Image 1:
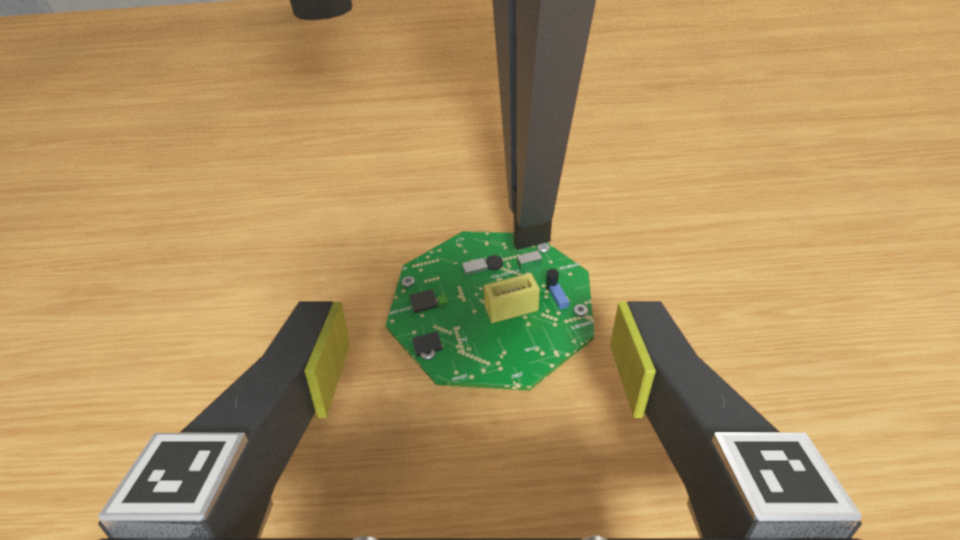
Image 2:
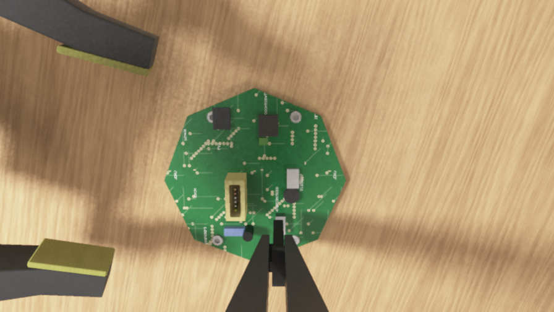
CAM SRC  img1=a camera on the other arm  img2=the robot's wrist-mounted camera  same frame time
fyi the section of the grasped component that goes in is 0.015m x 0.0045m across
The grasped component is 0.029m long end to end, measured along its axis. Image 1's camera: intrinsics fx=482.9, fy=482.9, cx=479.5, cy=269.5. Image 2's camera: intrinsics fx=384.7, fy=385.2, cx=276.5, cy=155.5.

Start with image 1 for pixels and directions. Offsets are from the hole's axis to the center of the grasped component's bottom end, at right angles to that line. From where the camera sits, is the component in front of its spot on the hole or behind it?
behind
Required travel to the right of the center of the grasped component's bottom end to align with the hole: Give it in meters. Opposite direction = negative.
-0.008
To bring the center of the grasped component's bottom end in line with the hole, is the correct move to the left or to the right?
Left
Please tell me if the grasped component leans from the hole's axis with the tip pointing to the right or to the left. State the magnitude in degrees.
0°
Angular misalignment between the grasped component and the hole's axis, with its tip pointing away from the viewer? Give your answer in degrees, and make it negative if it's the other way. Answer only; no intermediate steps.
0
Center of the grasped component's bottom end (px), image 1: (532, 243)
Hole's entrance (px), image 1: (511, 287)
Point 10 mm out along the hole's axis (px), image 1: (511, 268)
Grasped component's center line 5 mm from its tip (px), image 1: (532, 234)
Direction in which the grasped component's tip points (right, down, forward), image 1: [0.05, 0.70, 0.71]
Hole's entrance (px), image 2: (235, 201)
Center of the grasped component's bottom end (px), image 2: (278, 234)
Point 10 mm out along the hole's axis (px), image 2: (232, 209)
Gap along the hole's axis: 0.001 m
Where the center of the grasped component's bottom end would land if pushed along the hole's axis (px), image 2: (278, 233)
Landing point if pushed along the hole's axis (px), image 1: (532, 244)
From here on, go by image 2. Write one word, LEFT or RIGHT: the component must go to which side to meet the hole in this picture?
LEFT
